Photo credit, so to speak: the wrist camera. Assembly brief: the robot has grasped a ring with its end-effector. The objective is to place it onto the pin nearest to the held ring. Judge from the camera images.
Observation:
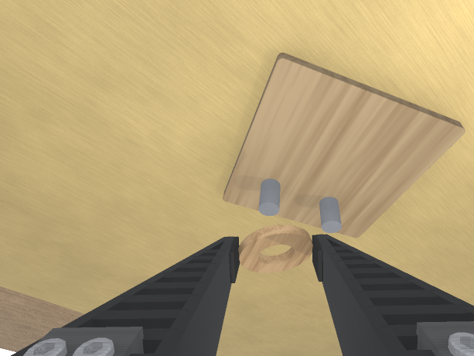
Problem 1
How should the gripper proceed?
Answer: Swing the ring's rear end 12° left, pivoting on its leading end. Shift the ring 4 mm left and 11 mm away from the camera. Then push it straight on.
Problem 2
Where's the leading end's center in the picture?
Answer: (274, 246)
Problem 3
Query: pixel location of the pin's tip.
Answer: (269, 209)
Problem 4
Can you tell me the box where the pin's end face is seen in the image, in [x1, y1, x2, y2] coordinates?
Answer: [258, 202, 279, 216]
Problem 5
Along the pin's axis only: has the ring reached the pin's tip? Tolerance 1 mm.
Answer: No
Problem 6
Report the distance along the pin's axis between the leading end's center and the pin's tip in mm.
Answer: 31 mm
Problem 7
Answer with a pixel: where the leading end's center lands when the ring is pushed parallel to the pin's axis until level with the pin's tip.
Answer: (277, 196)
